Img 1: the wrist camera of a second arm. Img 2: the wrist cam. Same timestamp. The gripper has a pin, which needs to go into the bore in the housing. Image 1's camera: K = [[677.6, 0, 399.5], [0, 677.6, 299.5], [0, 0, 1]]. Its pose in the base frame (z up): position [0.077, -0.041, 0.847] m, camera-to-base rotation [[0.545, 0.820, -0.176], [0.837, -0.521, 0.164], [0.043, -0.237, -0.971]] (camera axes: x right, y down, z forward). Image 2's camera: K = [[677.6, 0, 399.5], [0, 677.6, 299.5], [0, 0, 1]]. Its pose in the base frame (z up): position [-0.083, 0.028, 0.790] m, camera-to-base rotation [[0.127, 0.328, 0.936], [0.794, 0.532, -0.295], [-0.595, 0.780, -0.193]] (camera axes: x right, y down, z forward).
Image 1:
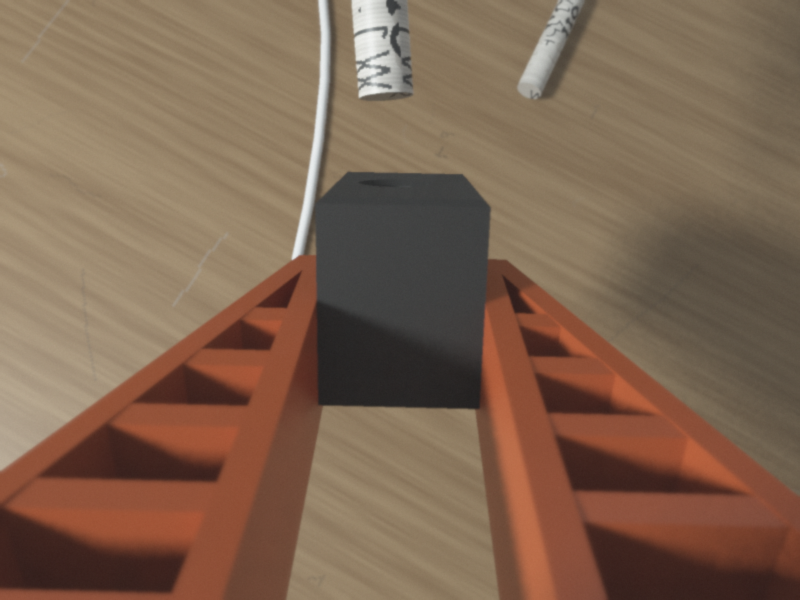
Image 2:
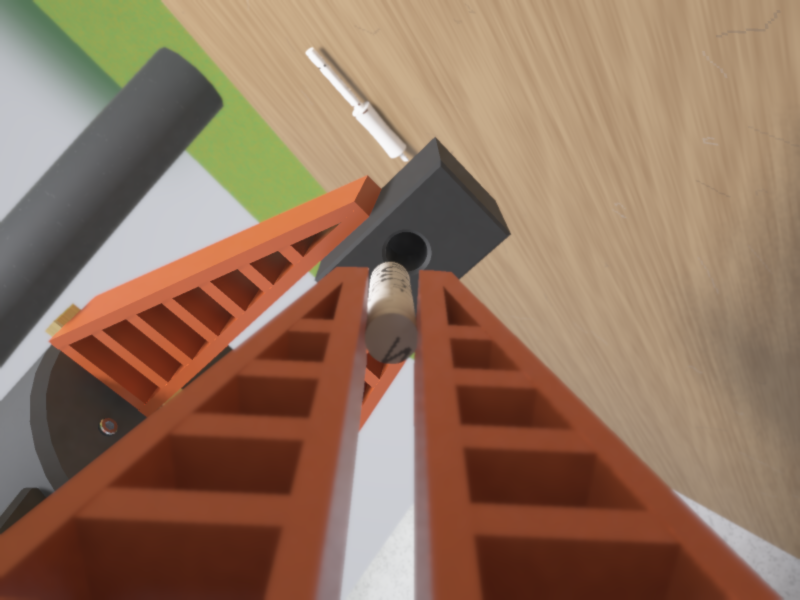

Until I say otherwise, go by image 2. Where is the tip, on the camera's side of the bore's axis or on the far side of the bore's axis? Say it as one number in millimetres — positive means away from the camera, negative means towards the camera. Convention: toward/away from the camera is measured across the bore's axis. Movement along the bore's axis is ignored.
1.6

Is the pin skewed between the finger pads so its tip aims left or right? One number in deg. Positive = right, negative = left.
-1

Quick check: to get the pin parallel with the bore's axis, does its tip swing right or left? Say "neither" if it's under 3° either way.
neither

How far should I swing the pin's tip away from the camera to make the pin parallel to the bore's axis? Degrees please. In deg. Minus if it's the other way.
-9

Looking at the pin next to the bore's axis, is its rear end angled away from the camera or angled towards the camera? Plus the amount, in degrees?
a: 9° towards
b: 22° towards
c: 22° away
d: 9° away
a

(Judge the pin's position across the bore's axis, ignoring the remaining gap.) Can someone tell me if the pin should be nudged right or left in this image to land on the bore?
It should be nudged right.
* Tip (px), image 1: (386, 96)
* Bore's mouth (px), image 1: (393, 183)
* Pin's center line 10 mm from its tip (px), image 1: (380, 20)
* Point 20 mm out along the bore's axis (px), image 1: (395, 37)
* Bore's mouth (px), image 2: (406, 253)
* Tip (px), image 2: (390, 281)
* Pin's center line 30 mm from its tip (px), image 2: (391, 326)
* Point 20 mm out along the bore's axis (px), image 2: (406, 290)
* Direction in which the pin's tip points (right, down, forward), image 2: [-0.02, -0.25, 0.97]
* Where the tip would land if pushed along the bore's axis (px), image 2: (391, 259)
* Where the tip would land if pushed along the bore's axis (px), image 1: (385, 185)

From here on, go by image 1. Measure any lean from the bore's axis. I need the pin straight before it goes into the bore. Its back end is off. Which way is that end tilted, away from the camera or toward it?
Away from the camera.
